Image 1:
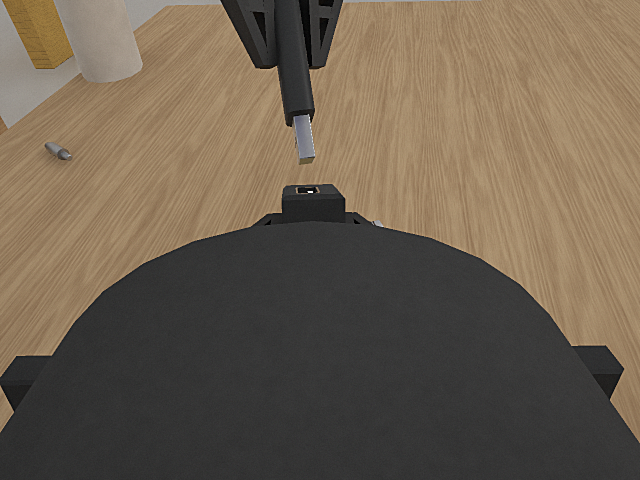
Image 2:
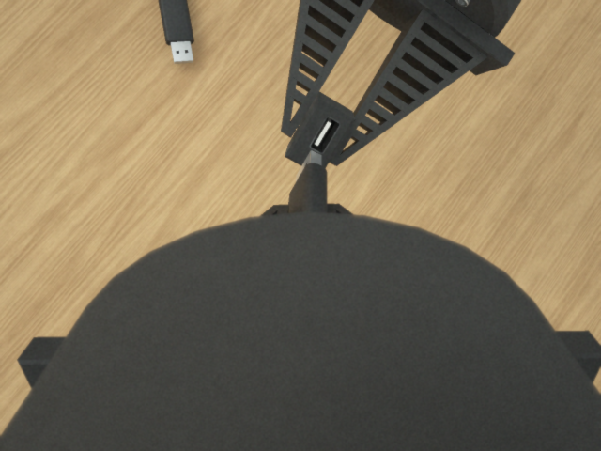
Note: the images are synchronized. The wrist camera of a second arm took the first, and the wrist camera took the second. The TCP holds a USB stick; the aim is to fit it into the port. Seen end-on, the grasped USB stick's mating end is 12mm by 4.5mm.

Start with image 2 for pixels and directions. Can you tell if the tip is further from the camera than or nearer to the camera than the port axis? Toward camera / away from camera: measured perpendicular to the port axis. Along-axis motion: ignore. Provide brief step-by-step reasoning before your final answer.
Image 2: tip at (308, 165), port at (324, 135)
Image 1: tip at (306, 161), port at (307, 190)
Let g be the gap along the axis, d the offset away from image 2's camera, and s the offset to the right in image 2
s ≈ -5.4 mm
In image 2 it looks 10.4 mm out along the axis: 0.24 g + 0.97 d + 0.07 s = 10.4
In image 1 it looks 8.3 mm out along the axis: 0.99 g + 0.1 d - 0.06 s = 8.3
Solving: g = 7.1 mm, d = 9.4 mm
So: further

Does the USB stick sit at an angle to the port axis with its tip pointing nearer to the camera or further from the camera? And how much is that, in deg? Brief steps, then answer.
If it were straight, the USB stick would be seen about 18° from end-on
It's seen about 31° from end-on
Its back end leans 31 - 18 = 13° further from the camera, so its tip points nearer to the camera
So: nearer, 13°

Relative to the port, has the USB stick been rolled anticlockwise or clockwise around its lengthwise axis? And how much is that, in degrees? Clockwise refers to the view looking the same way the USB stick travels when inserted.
anticlockwise, 3°

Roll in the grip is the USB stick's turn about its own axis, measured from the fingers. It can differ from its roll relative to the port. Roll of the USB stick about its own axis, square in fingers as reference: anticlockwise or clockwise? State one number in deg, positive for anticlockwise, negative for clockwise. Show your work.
Across its tip, its midline runs from (303, 162) to (314, 167)
Square in the fingers, that would run from (302, 165) to (315, 165)
So it's rolled about 27° clockwise
So: -27
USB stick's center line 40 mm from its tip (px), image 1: (285, 21)
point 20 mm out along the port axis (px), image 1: (304, 113)
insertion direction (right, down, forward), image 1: [0.02, 0.97, 0.23]
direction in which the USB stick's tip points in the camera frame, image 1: [0.15, 0.99, 0.04]
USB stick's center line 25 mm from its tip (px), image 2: (306, 205)
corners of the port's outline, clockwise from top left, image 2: (327, 116), (339, 124), (322, 153), (310, 146)
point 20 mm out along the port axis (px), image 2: (325, 150)
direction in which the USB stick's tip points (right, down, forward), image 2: [0.04, -0.62, 0.78]
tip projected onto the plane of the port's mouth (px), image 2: (309, 159)
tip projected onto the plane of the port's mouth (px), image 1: (307, 185)
